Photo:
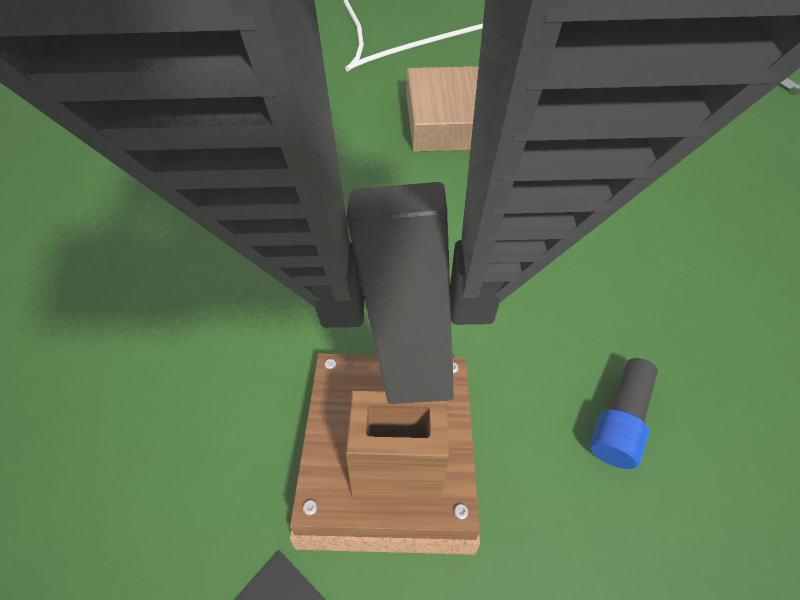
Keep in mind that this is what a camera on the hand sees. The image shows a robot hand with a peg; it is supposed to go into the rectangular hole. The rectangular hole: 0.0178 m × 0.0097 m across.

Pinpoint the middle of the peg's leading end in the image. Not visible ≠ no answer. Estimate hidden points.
[420, 387]
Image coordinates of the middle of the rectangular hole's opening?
[398, 421]
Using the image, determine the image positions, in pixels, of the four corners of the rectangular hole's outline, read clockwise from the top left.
[367, 405], [429, 406], [430, 438], [365, 436]
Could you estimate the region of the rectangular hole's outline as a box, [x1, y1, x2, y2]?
[365, 405, 430, 438]
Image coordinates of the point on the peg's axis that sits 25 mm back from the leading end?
[412, 328]
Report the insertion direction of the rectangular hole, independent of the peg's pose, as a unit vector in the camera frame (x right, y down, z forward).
[-0.02, 0.67, 0.74]
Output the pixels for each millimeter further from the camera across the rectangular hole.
3.3
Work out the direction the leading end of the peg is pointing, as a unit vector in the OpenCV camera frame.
[0.09, 0.68, 0.73]
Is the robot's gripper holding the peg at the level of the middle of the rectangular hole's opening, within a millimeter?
No
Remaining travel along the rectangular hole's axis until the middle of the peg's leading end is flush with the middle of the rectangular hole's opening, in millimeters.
11.5 mm
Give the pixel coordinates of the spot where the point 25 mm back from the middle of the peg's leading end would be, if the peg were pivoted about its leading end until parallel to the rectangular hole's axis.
[425, 330]
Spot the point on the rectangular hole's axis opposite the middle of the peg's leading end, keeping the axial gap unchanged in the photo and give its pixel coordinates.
[399, 400]
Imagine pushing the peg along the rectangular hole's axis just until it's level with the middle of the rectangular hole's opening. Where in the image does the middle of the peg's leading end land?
[418, 409]
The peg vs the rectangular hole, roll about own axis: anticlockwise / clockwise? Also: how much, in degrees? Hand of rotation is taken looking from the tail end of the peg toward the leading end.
2° anticlockwise
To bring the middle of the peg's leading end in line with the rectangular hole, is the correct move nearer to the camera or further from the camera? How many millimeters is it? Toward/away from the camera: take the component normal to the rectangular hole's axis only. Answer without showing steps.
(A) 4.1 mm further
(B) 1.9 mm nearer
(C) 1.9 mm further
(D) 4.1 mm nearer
D
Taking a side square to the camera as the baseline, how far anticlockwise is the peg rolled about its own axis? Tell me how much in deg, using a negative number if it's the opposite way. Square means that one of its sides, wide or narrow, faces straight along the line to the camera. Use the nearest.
-4
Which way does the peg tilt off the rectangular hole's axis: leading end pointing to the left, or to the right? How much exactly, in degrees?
7° right
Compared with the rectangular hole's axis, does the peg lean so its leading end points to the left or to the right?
Right
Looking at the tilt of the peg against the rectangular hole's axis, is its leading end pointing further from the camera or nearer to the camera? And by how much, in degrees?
1° nearer
